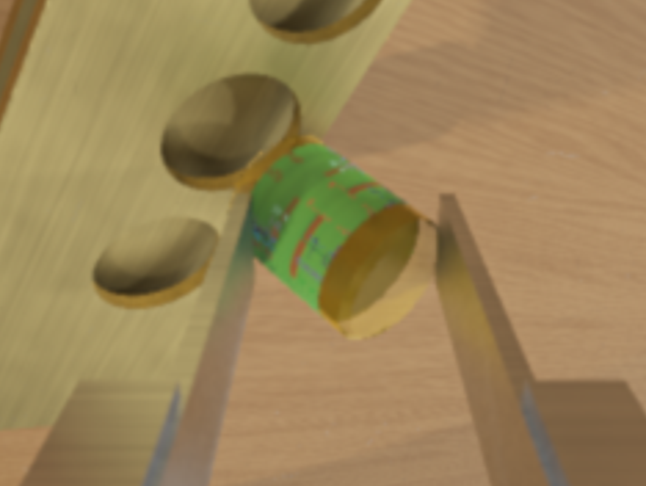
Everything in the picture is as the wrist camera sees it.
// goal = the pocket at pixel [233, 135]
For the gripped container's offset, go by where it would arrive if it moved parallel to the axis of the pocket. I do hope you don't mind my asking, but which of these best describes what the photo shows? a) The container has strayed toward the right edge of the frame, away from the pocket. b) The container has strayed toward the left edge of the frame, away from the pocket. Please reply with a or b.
a

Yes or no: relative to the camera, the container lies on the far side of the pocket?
Yes

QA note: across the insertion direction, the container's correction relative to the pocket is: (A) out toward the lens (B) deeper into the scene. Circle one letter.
A

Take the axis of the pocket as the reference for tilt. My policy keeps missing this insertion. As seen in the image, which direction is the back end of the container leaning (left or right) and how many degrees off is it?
Right, 18 degrees
